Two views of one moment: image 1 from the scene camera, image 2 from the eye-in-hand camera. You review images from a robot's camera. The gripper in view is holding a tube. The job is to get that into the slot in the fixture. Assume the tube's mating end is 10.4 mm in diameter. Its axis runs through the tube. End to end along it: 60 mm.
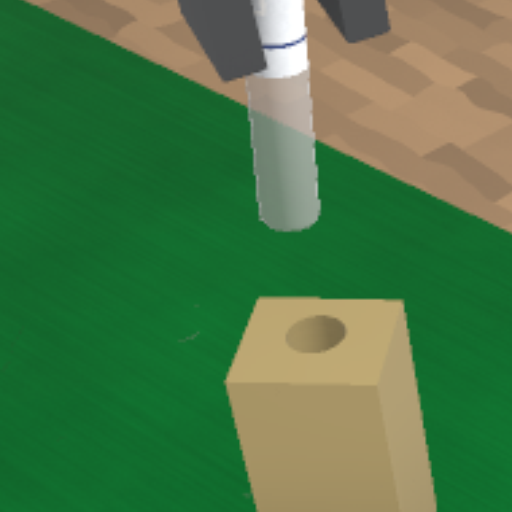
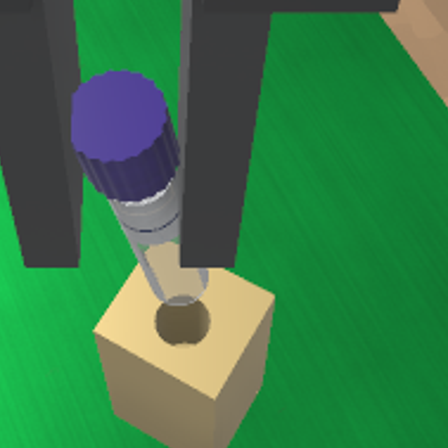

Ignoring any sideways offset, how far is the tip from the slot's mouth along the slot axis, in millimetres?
25 mm
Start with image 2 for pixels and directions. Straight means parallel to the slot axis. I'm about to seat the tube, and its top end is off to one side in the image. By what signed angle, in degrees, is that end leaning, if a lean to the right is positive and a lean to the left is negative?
-6.7°
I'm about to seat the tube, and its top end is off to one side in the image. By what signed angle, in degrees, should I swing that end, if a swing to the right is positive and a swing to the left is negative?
6.7°
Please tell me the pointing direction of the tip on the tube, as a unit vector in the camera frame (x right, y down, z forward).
[0.15, 0.43, 0.89]
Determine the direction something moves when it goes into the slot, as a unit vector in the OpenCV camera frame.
[0.04, 0.51, 0.86]
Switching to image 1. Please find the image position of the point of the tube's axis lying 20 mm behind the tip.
[280, 116]
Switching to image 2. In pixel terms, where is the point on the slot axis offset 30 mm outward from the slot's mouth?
[179, 254]
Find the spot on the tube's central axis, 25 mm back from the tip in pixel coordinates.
[158, 224]
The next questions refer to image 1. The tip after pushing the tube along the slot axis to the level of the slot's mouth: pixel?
[312, 327]
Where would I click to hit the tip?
[290, 218]
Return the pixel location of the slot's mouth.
[315, 334]
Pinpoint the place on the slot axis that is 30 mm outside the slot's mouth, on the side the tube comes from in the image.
[288, 201]
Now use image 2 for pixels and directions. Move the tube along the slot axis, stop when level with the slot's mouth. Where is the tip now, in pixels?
[182, 331]
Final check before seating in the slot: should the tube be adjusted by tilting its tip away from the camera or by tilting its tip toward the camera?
It should be adjusted by tilting its tip 4.3° toward the camera.
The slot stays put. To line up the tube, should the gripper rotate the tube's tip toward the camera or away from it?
Rotate the tip 4.3° toward the camera.
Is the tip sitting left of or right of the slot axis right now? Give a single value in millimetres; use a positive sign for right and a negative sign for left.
0
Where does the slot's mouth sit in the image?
[182, 321]
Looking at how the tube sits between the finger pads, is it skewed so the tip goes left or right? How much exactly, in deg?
8.9° right
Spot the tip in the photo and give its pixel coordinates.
[179, 279]
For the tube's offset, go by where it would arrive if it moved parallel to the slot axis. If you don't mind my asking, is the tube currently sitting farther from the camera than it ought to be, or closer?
closer
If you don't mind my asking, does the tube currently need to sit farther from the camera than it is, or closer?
farther
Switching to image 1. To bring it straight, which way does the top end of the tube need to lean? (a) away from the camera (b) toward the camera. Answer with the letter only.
b
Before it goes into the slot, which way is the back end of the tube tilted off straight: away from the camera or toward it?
The back end is tilted 5.7° away from the camera.
